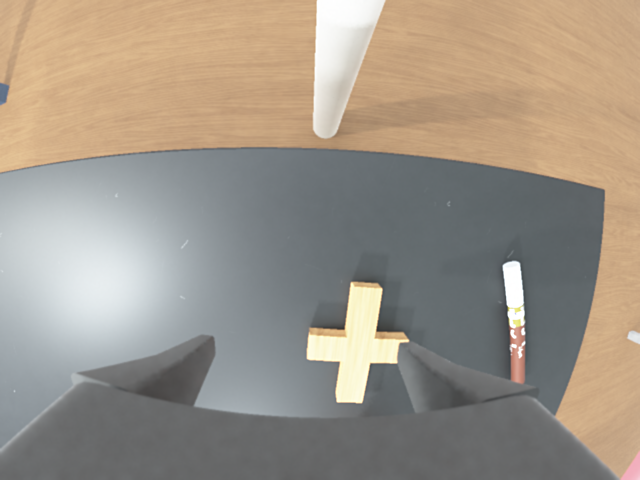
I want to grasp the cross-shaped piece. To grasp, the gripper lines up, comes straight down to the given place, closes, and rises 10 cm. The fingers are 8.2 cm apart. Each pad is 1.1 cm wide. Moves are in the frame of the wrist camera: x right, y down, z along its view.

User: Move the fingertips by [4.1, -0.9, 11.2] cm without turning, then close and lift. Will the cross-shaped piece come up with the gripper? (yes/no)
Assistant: yes

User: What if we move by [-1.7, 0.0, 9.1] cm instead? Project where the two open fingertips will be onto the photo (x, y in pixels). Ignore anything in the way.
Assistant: [233, 303] and [343, 308]

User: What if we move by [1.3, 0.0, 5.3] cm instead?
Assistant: [264, 316] and [396, 319]

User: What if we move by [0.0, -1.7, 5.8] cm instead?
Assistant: [244, 288] and [375, 292]

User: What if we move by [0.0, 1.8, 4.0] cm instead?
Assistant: [240, 351] and [378, 355]

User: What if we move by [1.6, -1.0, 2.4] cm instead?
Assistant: [258, 312] and [415, 315]

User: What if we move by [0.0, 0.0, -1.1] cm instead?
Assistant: [206, 353] and [403, 360]

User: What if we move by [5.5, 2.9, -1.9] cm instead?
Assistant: [340, 428] and [509, 405]
